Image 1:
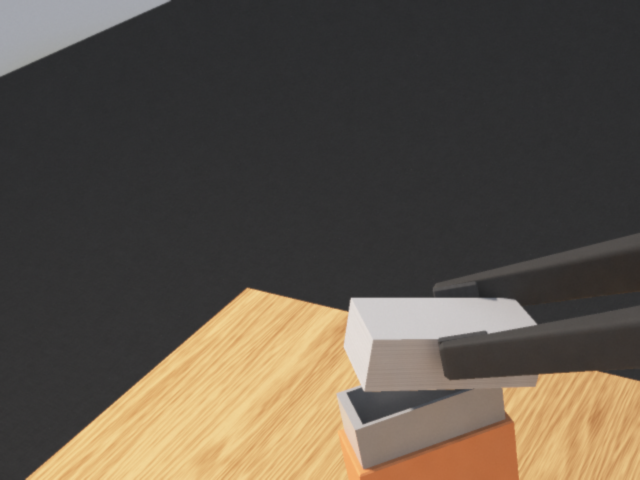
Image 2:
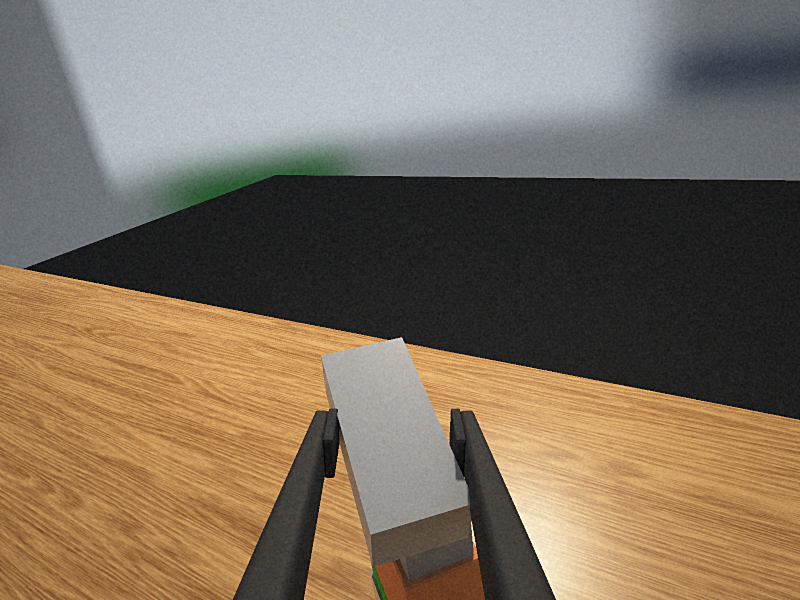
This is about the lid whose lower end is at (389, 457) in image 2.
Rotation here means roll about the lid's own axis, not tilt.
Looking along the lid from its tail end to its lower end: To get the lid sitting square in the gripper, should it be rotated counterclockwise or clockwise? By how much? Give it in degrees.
clockwise, 17°
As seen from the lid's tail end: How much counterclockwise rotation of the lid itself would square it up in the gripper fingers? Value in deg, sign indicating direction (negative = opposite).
-17
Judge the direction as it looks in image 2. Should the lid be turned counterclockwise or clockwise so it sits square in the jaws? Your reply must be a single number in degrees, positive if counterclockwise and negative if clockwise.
-17
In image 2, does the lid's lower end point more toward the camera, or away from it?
away
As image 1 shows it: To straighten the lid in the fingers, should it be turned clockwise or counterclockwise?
clockwise
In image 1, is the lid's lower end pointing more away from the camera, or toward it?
away
